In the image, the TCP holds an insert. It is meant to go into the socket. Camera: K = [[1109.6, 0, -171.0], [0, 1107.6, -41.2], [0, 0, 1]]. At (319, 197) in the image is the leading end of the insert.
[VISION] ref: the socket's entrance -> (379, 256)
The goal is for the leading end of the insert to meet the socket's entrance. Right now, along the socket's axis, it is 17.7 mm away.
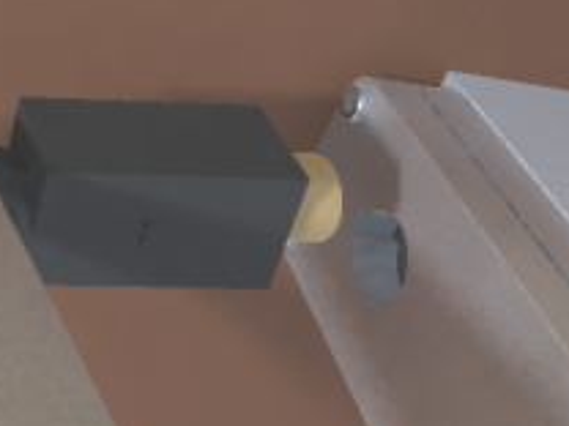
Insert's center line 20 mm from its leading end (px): (192, 193)
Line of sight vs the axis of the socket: 57°
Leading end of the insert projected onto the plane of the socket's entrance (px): (428, 214)
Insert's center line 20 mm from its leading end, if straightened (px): (193, 177)
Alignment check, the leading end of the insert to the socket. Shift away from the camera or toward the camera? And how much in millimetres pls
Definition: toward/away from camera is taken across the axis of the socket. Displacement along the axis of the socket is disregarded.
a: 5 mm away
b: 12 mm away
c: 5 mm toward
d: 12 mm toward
b
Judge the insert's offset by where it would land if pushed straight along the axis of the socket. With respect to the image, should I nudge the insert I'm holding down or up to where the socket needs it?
down
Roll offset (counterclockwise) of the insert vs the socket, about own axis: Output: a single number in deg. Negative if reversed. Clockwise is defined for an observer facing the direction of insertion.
1
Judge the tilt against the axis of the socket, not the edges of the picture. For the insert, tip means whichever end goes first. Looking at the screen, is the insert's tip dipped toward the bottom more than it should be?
No
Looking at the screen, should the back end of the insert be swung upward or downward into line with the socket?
upward
